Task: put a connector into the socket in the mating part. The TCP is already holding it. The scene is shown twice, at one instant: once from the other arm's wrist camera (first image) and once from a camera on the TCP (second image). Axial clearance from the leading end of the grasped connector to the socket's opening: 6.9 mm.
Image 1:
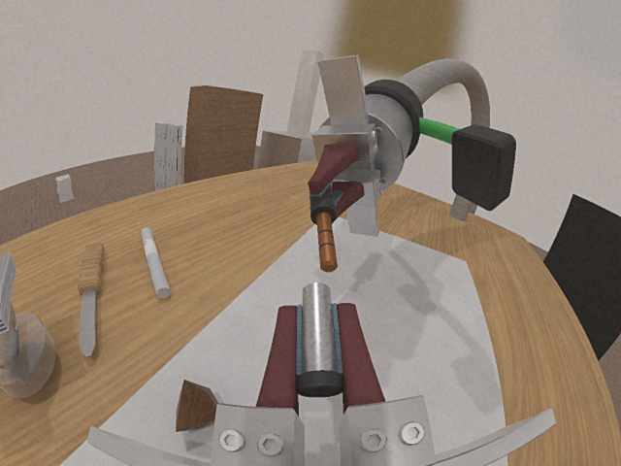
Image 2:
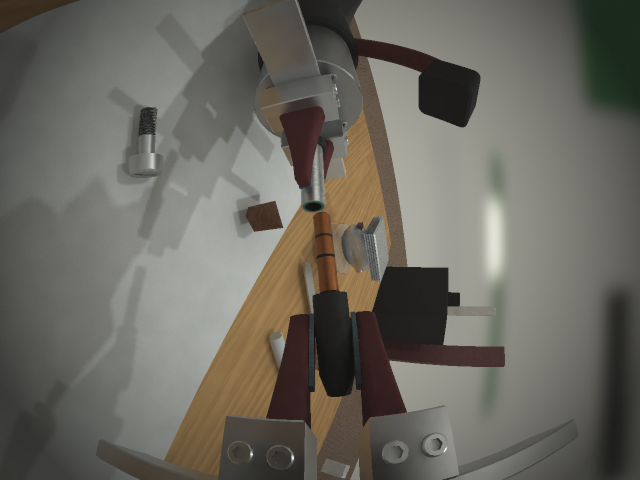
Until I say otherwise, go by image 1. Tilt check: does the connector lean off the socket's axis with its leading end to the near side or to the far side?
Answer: far side

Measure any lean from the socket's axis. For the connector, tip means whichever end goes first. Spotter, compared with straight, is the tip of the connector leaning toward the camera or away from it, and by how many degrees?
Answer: Away from the camera, 3°

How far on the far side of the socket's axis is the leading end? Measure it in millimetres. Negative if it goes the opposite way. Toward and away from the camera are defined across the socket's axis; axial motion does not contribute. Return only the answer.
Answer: -4.0
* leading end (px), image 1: [329, 268]
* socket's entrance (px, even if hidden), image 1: [316, 291]
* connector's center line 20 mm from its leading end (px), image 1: [325, 231]
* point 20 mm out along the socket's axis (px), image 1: [314, 252]
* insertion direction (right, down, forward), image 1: [0.02, 0.63, -0.78]
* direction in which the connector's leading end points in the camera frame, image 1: [0.03, 0.67, -0.74]
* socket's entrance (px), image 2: [313, 206]
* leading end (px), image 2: [321, 214]
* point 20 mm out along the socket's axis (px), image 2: [314, 253]
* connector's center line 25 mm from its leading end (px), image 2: [328, 280]
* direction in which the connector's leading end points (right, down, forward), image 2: [-0.09, -0.92, 0.39]
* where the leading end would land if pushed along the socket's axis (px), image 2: [320, 198]
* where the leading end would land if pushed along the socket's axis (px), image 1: [330, 283]

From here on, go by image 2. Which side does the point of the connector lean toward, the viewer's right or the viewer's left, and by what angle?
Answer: The viewer's left, 3°

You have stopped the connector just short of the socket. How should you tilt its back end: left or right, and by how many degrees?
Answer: Left, 3°
